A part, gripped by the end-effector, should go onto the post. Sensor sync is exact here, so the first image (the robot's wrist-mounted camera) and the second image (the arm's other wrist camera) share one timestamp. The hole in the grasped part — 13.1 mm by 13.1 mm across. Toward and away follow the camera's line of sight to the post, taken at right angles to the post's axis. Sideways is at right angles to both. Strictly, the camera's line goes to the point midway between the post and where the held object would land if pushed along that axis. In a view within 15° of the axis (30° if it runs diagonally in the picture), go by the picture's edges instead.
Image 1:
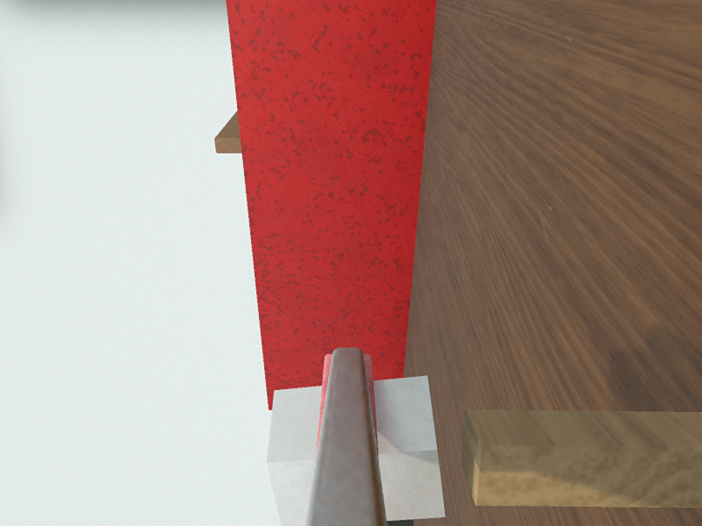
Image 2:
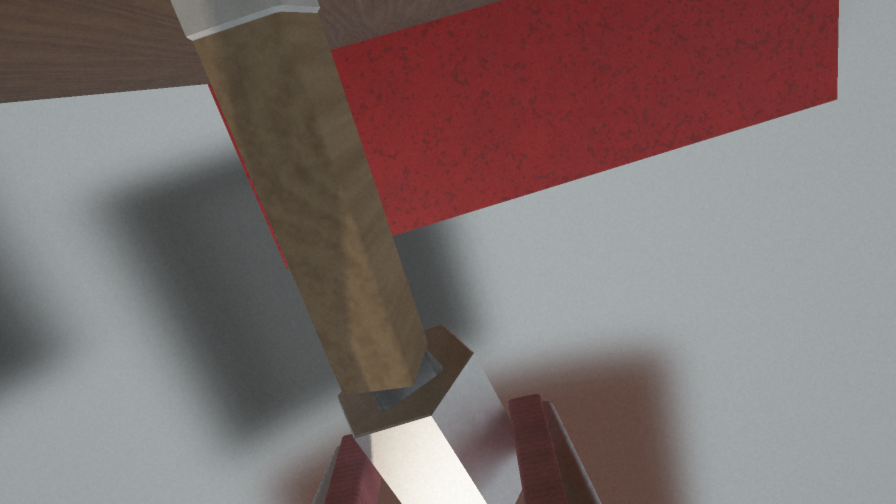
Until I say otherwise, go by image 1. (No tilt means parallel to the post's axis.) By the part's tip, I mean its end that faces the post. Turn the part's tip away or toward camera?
away

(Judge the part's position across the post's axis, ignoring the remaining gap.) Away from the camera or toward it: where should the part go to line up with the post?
Toward it

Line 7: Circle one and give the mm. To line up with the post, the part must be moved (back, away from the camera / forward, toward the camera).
Forward, toward the camera, 4.0 mm

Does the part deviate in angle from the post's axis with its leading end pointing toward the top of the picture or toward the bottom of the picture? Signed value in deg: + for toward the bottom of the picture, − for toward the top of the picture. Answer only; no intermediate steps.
-4.9

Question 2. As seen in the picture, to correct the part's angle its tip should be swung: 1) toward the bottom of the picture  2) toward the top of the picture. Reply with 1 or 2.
1

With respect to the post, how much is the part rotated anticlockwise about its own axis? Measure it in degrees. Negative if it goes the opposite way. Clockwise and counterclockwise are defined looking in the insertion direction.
-33.8

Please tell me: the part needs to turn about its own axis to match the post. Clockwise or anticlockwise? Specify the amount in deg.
Anticlockwise, 33.8 deg

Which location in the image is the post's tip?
[470, 455]

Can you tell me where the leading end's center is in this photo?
[436, 439]

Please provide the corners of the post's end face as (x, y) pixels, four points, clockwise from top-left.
[465, 407], [481, 445], [476, 508], [461, 464]

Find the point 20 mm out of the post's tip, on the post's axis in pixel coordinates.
[364, 454]

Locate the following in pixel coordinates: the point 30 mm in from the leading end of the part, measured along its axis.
[290, 451]

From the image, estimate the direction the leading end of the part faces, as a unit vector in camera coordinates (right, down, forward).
[0.99, -0.12, -0.12]

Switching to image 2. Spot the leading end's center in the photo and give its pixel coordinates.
[402, 374]

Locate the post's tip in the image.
[386, 366]

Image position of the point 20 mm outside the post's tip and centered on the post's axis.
[419, 454]

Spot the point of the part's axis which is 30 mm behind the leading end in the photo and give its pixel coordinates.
[468, 478]

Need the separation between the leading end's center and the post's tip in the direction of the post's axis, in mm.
5.5 mm

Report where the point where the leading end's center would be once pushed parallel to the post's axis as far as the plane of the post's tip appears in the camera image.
[393, 350]

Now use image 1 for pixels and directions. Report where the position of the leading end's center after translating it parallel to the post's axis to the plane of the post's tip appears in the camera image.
[464, 439]
